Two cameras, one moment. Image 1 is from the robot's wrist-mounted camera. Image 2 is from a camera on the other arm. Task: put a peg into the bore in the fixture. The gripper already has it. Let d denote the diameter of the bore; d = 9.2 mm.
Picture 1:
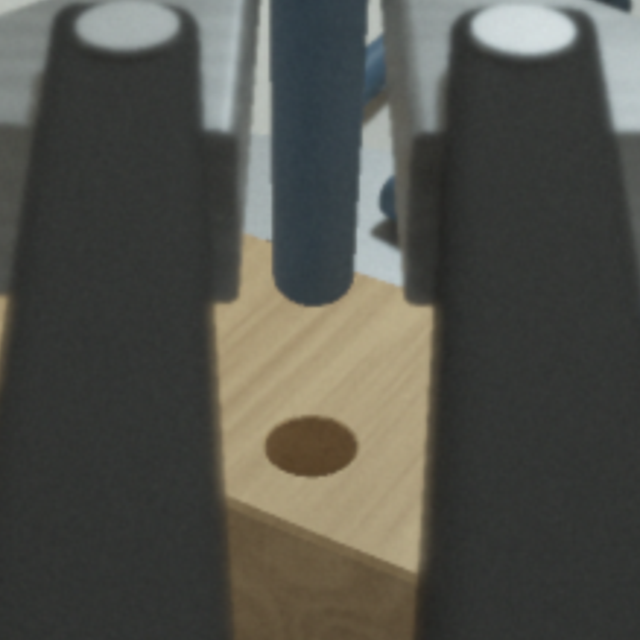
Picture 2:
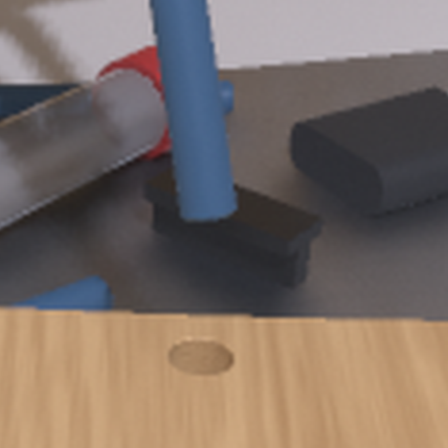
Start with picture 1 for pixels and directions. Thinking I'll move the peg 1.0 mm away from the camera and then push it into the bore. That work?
Not yet. Tilt the peg's rear end 21 degrees away from the camera, pivoting on its tip. Then make that move, and slide it straight in.
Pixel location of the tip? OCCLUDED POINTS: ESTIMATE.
[313, 276]
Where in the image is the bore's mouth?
[310, 445]
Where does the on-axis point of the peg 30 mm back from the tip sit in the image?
[317, 60]
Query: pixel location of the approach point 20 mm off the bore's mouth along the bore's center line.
[313, 285]
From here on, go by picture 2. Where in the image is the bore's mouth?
[201, 356]
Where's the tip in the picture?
[209, 216]
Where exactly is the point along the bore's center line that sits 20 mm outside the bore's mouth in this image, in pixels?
[211, 230]
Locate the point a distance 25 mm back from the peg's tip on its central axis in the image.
[182, 28]
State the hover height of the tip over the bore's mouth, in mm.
21.6 mm
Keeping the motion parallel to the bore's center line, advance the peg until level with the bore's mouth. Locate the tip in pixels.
[197, 352]
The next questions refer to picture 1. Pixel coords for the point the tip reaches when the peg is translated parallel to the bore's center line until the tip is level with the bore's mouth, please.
[310, 451]
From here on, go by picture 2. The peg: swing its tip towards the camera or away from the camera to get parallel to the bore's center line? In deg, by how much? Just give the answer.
away, 17 degrees
